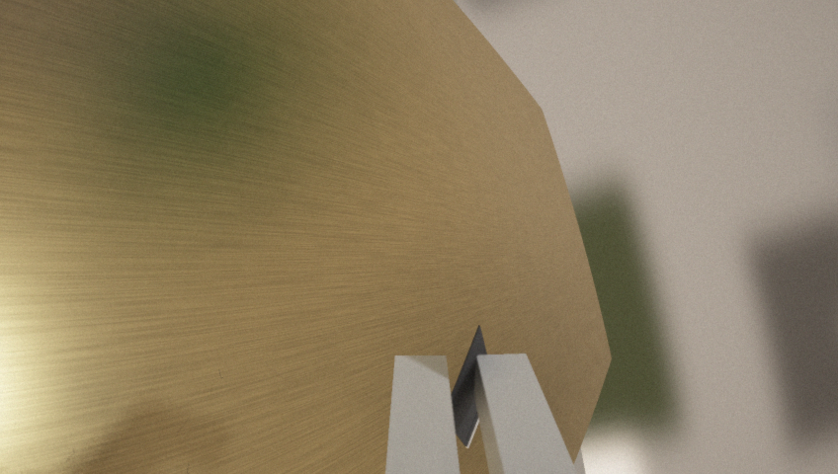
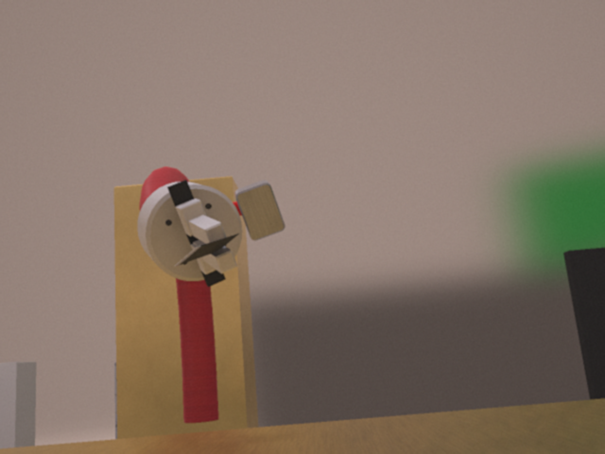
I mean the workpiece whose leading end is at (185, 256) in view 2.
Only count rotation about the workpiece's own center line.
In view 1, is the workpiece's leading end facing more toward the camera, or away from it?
away

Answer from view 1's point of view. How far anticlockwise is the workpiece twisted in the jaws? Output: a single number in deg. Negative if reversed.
-23

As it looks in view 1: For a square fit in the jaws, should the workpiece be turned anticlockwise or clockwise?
anticlockwise

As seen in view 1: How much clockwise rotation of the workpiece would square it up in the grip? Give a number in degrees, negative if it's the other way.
-23
